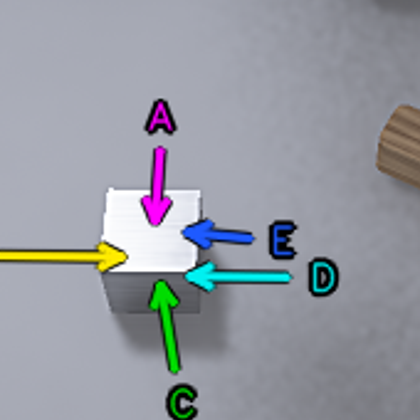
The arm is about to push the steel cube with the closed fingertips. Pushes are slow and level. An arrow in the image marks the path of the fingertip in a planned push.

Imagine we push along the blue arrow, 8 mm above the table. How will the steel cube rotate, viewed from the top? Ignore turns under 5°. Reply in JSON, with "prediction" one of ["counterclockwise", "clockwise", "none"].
{"prediction": "counterclockwise"}
